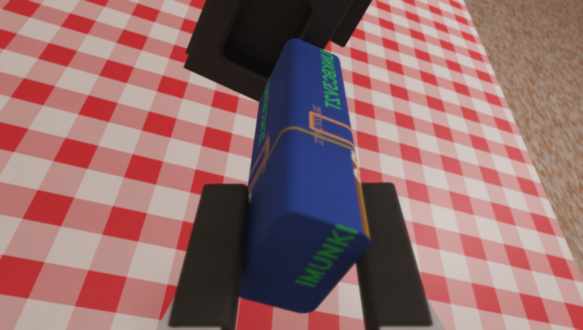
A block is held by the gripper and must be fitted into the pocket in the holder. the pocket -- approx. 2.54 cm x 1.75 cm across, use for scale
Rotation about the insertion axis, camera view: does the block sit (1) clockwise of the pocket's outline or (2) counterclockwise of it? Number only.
2
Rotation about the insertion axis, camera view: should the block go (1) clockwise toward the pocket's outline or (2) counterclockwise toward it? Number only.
1
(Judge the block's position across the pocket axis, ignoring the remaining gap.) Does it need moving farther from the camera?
No.
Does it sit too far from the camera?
Yes.
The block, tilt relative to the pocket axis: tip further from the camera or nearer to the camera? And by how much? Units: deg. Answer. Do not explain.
2° nearer
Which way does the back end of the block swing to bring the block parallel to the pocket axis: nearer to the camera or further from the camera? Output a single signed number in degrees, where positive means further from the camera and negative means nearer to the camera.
-2
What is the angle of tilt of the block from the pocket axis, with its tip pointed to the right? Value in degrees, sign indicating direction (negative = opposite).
0
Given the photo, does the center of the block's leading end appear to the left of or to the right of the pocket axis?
right
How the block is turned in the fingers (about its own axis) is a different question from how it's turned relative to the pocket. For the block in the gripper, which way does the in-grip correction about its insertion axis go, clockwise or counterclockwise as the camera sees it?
counterclockwise
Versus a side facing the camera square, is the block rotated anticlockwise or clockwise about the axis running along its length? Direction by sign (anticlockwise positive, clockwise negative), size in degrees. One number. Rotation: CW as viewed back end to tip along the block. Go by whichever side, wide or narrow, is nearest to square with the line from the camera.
-24
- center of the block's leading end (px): [298, 83]
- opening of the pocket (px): [265, 32]
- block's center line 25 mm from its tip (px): [298, 137]
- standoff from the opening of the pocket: 9 mm
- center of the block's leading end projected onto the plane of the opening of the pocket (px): [298, 69]
